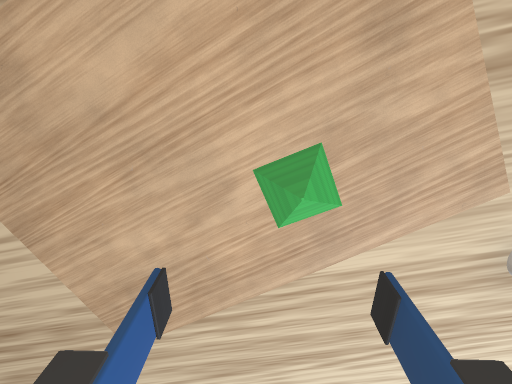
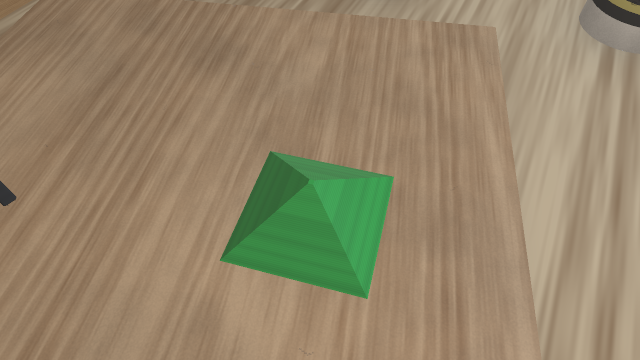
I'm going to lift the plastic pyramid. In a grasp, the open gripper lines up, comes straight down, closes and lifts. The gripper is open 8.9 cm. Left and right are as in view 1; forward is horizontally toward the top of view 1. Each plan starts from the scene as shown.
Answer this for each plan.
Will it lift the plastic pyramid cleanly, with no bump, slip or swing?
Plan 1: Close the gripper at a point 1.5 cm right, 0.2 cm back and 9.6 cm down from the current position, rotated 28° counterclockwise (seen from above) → No
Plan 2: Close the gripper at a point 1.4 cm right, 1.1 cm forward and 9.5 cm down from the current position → No
